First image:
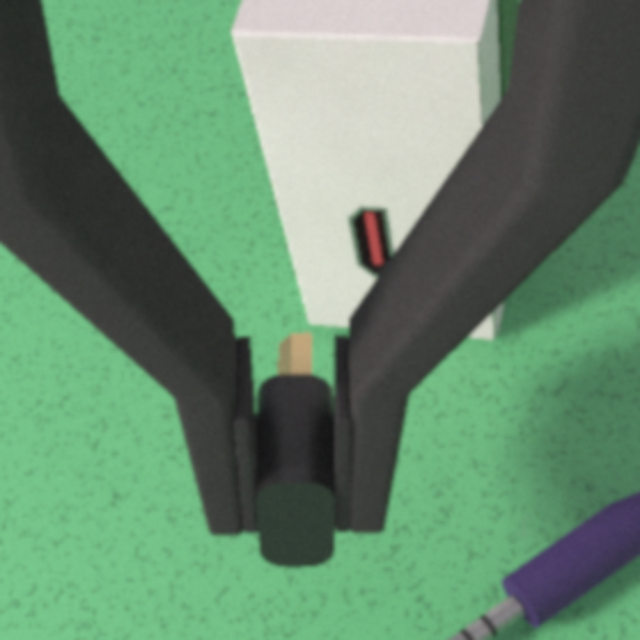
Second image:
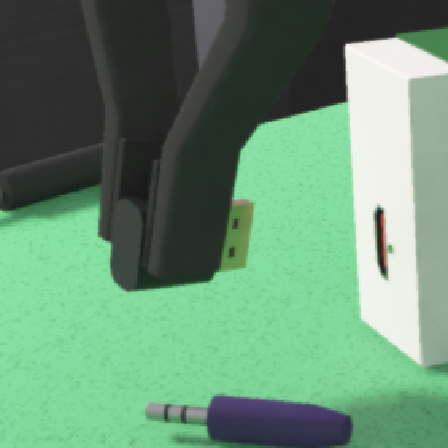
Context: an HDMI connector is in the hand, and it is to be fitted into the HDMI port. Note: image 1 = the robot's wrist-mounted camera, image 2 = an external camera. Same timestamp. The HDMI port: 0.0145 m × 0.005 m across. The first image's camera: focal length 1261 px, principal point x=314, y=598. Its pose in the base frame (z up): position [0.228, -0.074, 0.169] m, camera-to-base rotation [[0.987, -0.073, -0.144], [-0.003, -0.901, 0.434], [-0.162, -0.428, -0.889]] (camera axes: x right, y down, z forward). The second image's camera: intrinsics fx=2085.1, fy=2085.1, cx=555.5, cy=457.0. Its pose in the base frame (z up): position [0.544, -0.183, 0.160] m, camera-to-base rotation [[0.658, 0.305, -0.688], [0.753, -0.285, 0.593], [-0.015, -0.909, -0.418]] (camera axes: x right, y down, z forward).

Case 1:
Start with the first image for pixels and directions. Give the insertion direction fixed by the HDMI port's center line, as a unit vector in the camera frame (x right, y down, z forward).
[0.22, -0.89, 0.39]
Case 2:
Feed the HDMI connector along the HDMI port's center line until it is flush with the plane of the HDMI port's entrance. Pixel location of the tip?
x=338, y=216
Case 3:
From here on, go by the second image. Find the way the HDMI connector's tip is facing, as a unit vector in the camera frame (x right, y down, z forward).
[0.73, -0.17, 0.67]
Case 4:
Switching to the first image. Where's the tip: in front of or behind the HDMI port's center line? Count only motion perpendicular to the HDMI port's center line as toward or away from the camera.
In front
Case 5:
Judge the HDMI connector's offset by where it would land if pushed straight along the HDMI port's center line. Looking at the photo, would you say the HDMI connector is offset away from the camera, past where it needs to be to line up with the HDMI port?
No
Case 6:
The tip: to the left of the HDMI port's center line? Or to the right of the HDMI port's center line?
Left
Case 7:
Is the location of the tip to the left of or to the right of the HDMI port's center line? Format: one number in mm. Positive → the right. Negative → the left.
-6.0
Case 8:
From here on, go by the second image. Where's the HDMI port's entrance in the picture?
x=380, y=241
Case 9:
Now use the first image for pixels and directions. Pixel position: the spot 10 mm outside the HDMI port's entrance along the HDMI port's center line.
x=358, y=296
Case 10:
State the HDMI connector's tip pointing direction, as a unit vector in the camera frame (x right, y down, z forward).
[-0.01, -0.83, 0.56]
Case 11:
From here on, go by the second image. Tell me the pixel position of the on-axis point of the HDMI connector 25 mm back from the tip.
x=137, y=244
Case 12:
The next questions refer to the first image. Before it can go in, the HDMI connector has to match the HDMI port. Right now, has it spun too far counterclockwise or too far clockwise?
clockwise
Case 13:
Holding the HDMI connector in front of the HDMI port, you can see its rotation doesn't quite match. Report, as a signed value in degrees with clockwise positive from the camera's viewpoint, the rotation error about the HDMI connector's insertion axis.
+8 degrees
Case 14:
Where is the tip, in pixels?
x=295, y=368
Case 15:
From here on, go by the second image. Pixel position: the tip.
x=244, y=231
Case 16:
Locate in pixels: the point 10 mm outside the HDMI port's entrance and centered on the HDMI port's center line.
x=335, y=249
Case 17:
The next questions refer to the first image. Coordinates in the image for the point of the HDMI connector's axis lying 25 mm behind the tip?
x=296, y=511
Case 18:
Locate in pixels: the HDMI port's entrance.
x=372, y=243
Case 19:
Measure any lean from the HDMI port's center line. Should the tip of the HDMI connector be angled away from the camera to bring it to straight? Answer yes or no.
no
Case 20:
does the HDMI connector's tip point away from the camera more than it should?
yes
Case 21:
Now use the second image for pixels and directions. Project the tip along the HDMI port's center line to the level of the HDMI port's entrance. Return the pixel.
x=370, y=210
